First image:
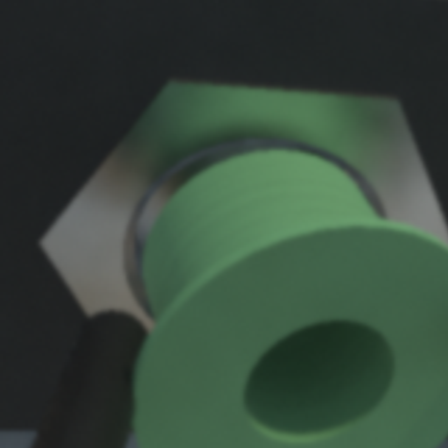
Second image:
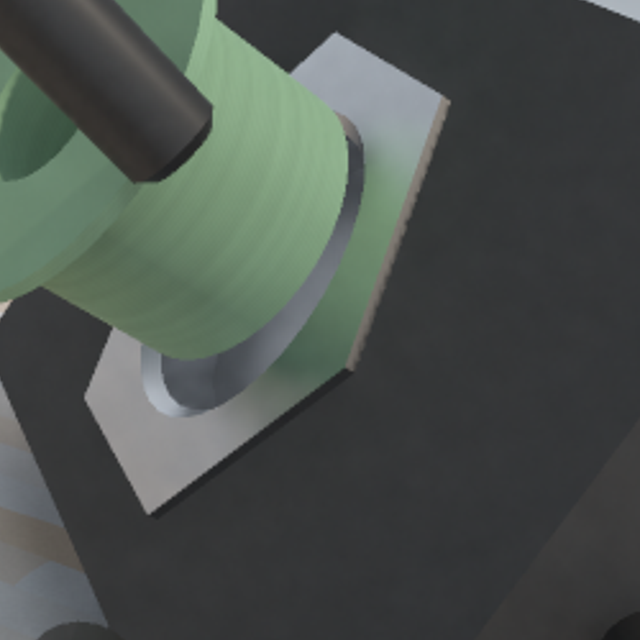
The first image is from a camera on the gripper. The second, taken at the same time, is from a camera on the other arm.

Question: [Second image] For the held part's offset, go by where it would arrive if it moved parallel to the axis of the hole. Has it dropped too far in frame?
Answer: No
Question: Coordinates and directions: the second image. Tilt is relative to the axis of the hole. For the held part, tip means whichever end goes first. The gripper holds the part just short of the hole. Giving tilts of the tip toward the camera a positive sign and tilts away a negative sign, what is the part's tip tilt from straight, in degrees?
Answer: -9.4°
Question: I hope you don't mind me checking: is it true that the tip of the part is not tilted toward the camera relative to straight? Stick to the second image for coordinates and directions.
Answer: Yes
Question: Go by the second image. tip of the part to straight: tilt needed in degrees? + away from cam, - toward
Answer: -9.4°
